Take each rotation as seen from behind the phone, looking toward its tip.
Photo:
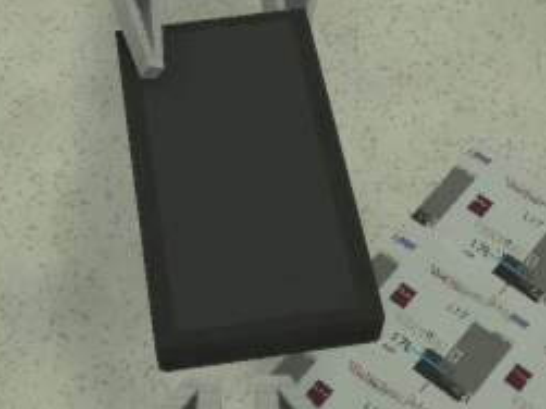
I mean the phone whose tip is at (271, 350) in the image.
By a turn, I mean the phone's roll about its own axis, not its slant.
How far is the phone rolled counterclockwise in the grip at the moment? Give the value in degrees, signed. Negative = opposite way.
-26

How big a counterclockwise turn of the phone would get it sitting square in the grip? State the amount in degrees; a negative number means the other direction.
+26
